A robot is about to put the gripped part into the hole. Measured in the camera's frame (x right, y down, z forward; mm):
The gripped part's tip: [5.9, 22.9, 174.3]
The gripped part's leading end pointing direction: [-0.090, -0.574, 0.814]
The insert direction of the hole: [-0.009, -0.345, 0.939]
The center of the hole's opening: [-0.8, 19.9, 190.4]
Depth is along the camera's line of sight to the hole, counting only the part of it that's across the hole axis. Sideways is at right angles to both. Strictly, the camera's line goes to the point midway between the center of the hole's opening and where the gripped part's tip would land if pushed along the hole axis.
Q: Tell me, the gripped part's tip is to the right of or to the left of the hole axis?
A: right
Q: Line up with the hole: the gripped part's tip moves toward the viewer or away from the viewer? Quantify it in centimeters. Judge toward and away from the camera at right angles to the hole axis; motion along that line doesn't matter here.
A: away, 0.2 cm
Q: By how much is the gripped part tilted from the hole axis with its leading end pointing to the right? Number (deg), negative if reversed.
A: -4
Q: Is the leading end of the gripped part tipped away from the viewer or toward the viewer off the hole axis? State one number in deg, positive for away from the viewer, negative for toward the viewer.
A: -15
